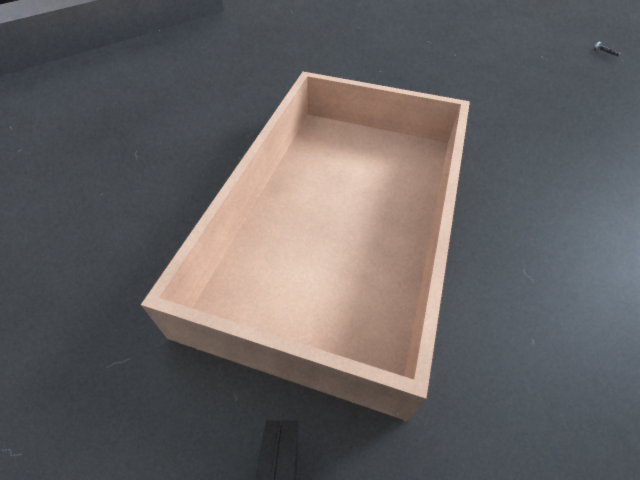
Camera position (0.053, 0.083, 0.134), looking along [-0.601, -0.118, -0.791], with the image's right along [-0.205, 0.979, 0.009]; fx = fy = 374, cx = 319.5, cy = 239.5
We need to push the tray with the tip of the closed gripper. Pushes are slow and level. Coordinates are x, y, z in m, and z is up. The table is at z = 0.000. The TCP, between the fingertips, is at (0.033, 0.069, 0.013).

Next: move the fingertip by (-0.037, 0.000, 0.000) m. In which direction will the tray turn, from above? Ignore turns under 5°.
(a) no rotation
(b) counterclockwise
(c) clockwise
a
